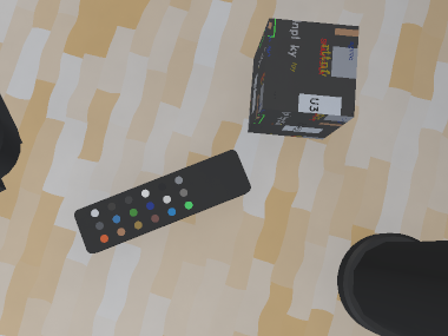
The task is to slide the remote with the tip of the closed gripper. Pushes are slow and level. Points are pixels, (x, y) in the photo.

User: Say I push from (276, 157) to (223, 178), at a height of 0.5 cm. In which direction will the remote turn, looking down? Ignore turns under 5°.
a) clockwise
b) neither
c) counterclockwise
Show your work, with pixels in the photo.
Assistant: In the photo, it goes mostly left.
The center of mass is at (163, 201).
The push's line passes through the center of mass.
Pushing left, through the center of mass, slides it with almost no turn.
Answer: b
